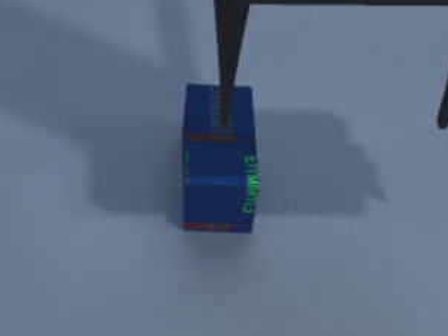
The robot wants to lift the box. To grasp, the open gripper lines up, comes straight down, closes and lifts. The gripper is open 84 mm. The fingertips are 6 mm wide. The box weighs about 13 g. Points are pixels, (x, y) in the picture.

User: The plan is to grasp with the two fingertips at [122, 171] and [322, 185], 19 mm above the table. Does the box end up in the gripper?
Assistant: Yes
